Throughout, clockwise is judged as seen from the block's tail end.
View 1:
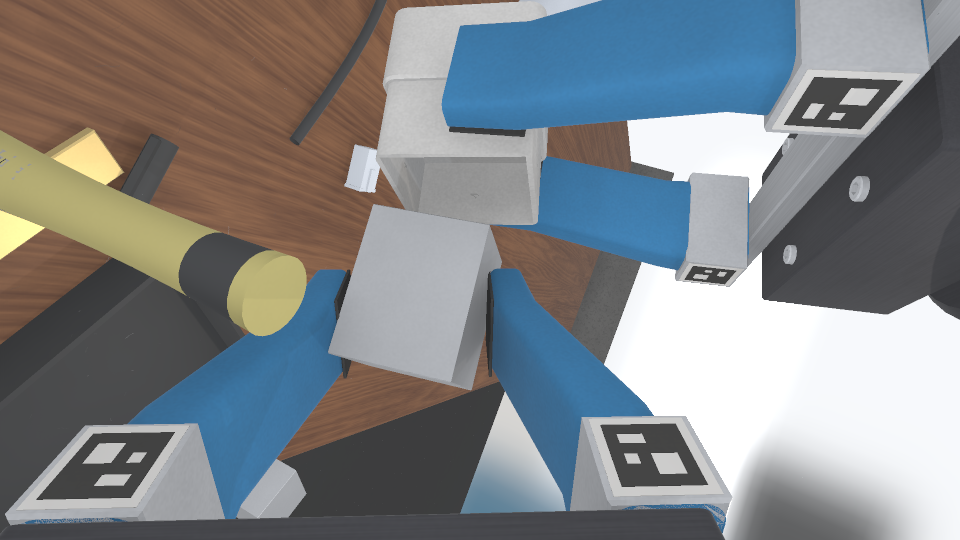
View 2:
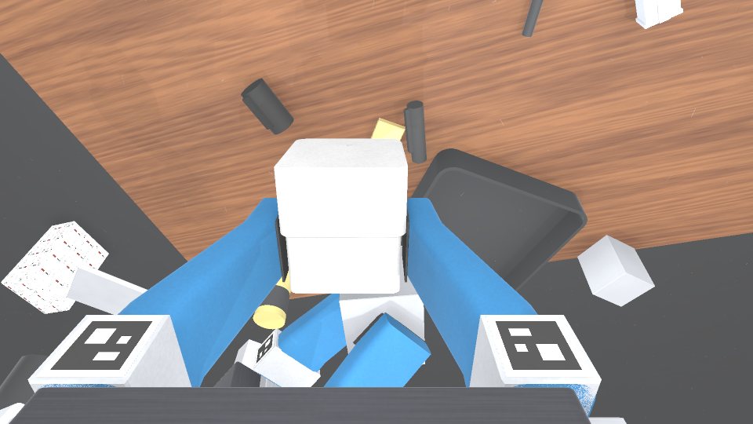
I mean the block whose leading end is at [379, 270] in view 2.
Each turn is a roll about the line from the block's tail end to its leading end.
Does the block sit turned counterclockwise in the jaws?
Yes
